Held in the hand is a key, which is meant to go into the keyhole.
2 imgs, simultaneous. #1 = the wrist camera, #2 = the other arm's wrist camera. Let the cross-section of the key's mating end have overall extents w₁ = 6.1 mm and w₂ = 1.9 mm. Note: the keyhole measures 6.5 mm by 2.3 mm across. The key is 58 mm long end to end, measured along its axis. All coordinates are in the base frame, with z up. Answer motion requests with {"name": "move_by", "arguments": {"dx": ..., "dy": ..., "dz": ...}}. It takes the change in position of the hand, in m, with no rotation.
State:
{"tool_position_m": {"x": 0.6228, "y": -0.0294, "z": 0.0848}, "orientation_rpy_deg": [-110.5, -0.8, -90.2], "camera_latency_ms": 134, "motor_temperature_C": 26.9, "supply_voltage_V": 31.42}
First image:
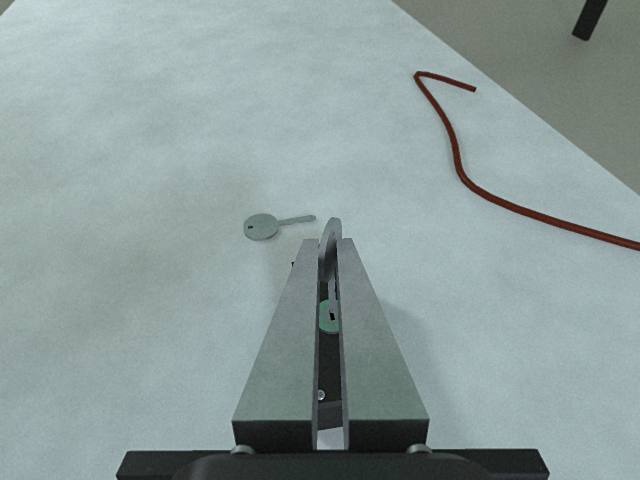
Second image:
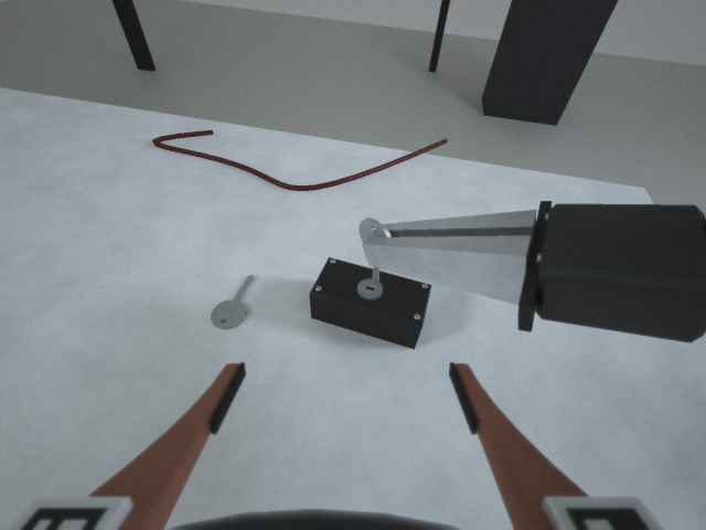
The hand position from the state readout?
{"x": 0.6228, "y": -0.0294, "z": 0.0848}
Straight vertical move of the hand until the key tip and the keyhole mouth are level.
{"name": "move_by", "arguments": {"dx": 0.0000, "dy": 0.0000, "dz": -0.0094}}
